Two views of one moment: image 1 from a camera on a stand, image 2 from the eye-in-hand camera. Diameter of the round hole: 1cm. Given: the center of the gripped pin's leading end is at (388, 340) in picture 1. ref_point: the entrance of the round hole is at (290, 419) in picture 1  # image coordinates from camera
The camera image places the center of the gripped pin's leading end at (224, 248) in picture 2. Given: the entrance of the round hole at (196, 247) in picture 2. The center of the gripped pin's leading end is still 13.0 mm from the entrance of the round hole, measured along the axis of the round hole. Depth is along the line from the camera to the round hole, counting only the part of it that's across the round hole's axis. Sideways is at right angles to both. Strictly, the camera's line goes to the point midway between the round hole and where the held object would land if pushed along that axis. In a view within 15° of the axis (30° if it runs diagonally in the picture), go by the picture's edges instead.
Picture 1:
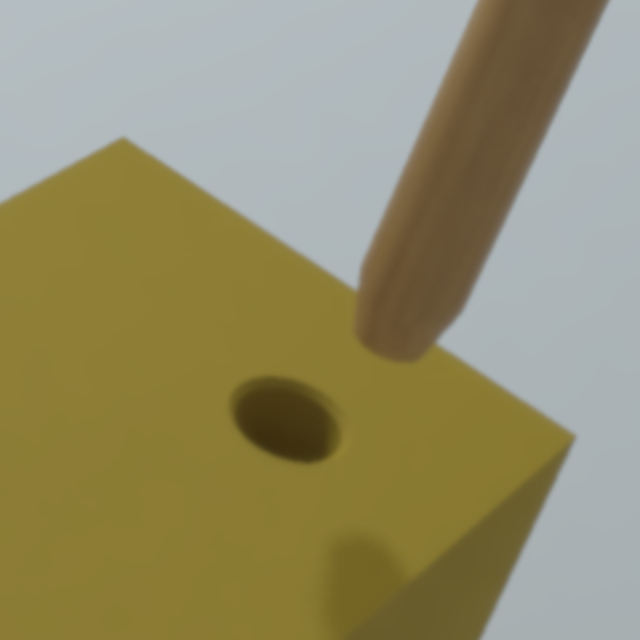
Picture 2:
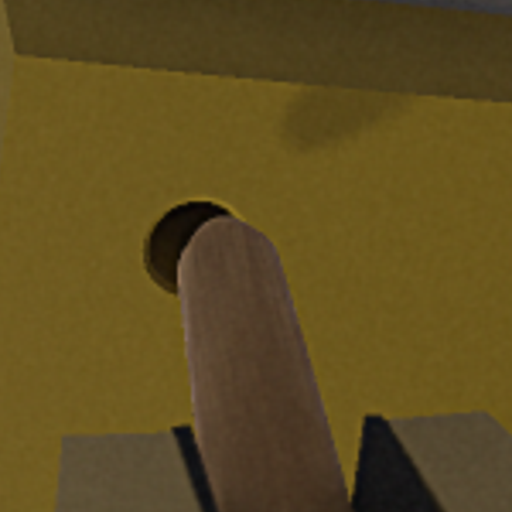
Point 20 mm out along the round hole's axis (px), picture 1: (356, 246)
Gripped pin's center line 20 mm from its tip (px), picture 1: (476, 147)
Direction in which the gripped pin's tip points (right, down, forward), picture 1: [-0.30, 0.82, 0.49]
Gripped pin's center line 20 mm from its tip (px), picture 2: (244, 342)
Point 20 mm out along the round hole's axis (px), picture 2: (235, 334)
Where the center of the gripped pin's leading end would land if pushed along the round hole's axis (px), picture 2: (199, 197)
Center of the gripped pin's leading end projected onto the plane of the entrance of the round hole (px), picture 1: (344, 450)
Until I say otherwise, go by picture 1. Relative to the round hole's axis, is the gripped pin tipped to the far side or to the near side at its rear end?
Far side
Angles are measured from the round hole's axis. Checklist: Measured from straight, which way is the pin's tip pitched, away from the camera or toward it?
The tip is pitched 6° toward the camera.
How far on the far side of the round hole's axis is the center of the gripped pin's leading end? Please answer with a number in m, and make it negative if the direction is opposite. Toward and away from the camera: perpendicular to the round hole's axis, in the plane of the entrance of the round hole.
-0.0013
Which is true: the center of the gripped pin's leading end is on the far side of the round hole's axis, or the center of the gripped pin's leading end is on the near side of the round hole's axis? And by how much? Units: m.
0.0013 m to the near side
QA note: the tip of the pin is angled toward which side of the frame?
Left
